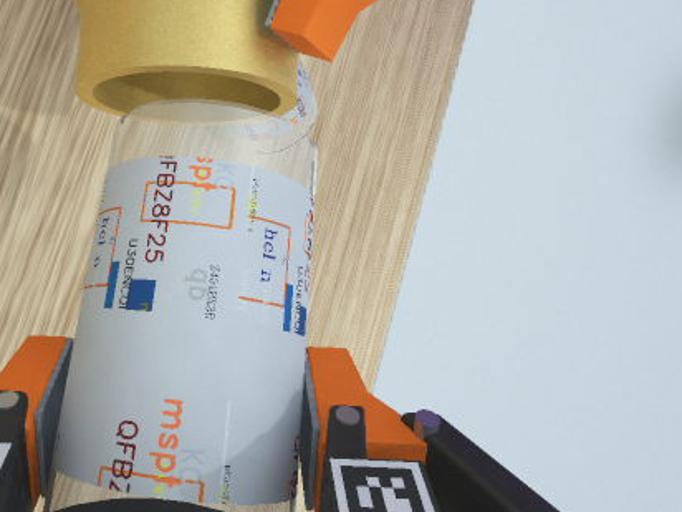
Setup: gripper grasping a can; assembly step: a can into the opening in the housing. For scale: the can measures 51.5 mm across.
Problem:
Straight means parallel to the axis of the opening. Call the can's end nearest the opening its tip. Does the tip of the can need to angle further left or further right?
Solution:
Further left
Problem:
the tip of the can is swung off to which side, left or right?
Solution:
right
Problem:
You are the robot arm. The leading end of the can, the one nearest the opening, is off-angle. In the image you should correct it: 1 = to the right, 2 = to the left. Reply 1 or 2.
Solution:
2
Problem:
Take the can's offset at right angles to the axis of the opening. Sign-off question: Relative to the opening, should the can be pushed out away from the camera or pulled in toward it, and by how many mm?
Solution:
Out away from the camera, 14 mm
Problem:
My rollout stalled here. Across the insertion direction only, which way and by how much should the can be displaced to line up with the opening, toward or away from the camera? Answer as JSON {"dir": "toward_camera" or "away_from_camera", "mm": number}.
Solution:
{"dir": "away_from_camera", "mm": 14}
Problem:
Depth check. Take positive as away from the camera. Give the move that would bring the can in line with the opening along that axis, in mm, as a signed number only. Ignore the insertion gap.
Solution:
+14
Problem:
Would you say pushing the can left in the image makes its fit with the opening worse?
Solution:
No
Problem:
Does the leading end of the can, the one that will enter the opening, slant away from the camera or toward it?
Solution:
away
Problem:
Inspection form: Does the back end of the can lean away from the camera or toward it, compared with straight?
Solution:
The back end leans 10° toward the camera.
